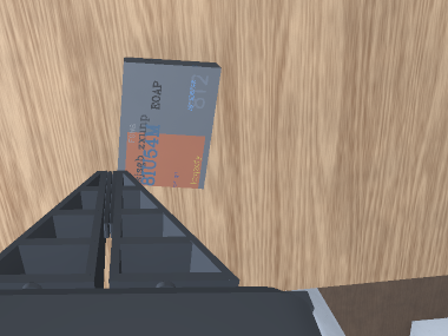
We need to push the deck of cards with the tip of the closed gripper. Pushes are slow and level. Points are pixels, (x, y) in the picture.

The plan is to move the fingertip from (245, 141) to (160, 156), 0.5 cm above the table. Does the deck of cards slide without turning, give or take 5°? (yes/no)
no
